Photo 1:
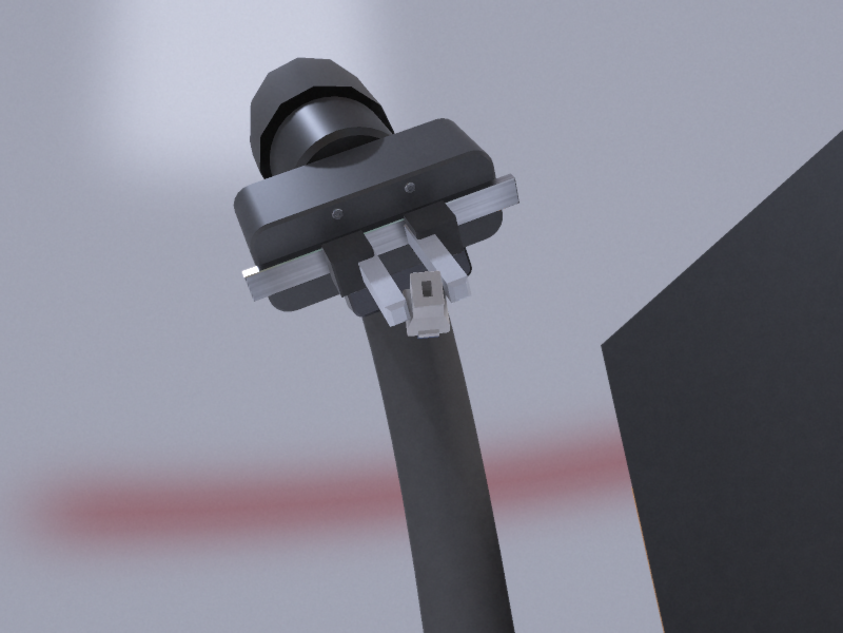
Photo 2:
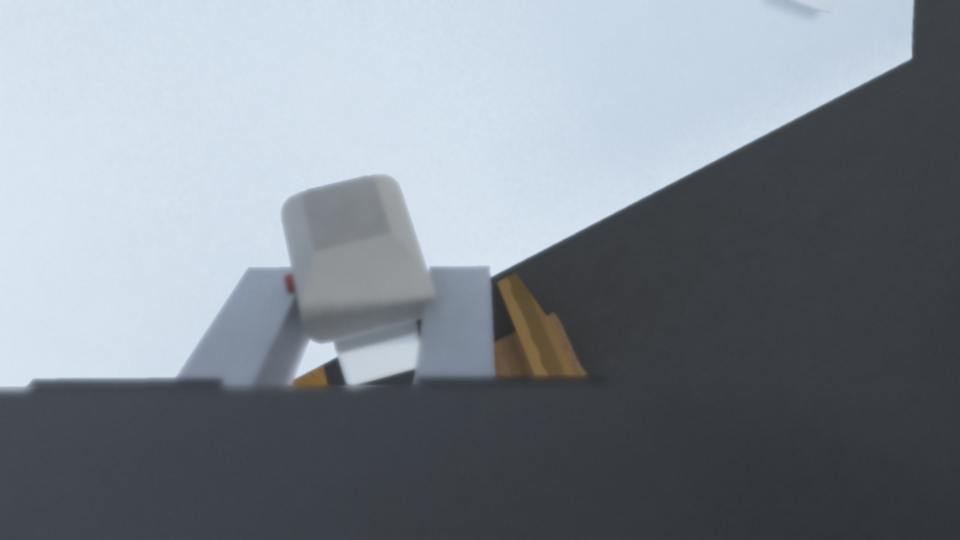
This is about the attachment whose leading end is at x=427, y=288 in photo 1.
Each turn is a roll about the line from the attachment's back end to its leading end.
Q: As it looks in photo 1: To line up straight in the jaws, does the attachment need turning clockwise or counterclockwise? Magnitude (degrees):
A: counterclockwise, 17 degrees

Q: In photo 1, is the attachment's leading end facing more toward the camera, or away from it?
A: toward
